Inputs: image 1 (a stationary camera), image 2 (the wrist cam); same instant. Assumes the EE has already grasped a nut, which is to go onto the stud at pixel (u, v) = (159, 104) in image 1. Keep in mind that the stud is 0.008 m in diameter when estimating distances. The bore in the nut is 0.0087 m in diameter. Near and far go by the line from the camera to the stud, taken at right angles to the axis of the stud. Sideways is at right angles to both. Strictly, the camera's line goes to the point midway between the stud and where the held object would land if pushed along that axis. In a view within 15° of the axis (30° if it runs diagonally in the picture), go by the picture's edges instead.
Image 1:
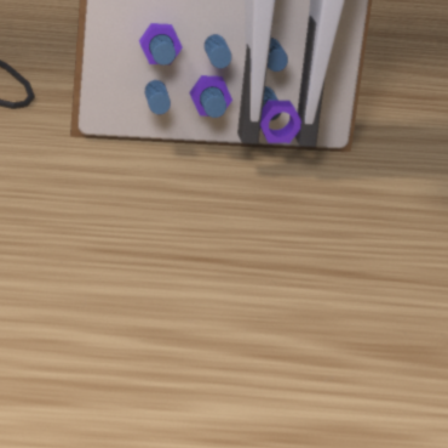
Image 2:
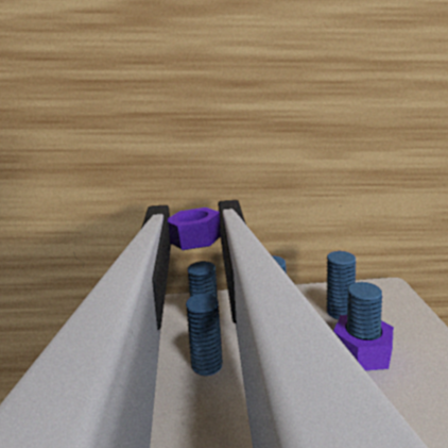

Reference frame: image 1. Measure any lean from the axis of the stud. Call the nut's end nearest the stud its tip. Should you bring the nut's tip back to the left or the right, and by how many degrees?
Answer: The right, 2.5°
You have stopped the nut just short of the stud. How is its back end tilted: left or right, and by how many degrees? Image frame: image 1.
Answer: Right, 2.5°
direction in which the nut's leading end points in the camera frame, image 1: [-0.12, -0.46, 0.88]
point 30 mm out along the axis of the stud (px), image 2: (343, 150)
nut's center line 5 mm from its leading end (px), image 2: (193, 222)
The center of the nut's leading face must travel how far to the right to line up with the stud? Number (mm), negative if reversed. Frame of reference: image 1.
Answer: -34.6
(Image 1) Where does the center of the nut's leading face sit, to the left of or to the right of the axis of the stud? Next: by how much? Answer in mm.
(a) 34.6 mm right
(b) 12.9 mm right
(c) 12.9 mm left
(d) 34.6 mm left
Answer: a
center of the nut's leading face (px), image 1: (276, 117)
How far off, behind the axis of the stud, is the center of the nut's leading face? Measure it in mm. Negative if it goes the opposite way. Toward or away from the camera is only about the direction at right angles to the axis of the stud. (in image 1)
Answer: 19.0
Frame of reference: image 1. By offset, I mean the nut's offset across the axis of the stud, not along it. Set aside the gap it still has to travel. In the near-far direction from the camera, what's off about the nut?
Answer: It's too far from the camera.
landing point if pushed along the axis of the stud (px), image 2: (198, 266)
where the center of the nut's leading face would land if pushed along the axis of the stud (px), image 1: (273, 111)
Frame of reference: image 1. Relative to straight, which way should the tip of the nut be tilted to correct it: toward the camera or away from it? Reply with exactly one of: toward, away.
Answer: away
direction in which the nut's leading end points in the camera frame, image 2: [0.14, 0.97, 0.21]
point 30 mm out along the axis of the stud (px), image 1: (167, 129)
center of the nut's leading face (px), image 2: (196, 240)
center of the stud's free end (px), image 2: (341, 256)
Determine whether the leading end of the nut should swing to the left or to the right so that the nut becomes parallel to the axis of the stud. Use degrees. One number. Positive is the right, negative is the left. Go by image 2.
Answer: -5.1
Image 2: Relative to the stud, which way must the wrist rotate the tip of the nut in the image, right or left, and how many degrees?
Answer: Left, 5.1 degrees
